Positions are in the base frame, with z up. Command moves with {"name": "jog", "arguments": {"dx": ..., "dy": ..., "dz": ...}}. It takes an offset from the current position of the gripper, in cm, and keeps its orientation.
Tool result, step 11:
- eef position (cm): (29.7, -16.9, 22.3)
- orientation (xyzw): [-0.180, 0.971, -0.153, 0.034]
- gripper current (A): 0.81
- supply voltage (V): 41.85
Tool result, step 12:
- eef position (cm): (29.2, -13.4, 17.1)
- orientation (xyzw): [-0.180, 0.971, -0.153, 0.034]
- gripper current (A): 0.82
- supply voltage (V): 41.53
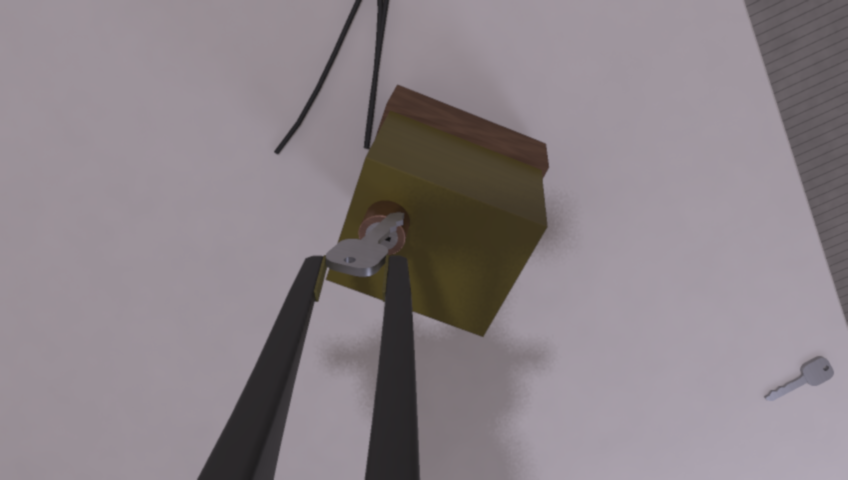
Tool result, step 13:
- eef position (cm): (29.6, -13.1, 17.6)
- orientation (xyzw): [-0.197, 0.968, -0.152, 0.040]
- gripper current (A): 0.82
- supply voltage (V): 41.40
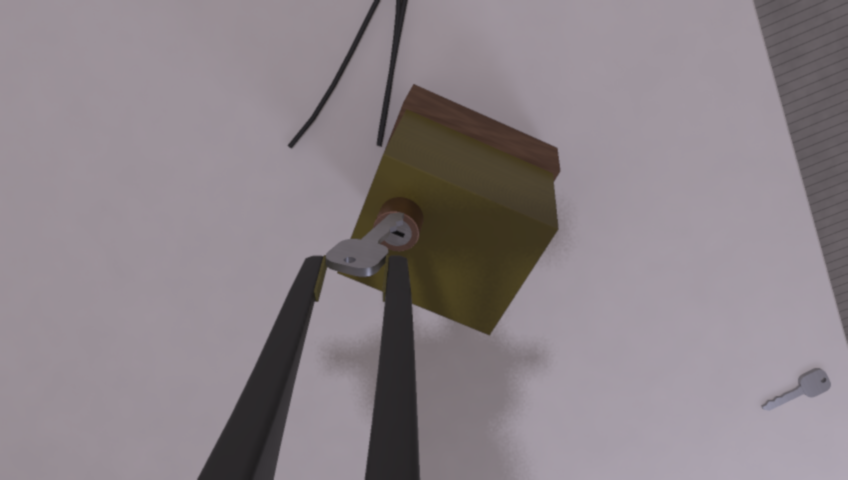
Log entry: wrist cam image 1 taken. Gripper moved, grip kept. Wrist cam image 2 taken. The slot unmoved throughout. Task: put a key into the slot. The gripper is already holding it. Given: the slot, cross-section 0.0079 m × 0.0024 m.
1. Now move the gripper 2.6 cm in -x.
{"name": "jog", "arguments": {"dx": -2.6, "dy": 0.0, "dz": 0.0}}
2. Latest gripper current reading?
0.82 A
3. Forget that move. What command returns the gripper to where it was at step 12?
{"name": "jog", "arguments": {"dx": -0.4, "dy": -0.3, "dz": -0.5}}
